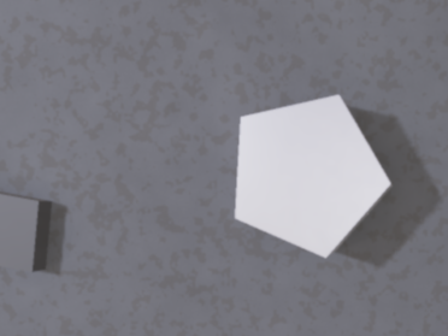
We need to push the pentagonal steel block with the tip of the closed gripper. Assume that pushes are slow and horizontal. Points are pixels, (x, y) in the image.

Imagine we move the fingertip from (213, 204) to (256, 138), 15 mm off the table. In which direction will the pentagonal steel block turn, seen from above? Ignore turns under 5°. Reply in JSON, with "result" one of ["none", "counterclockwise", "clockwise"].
{"result": "clockwise"}
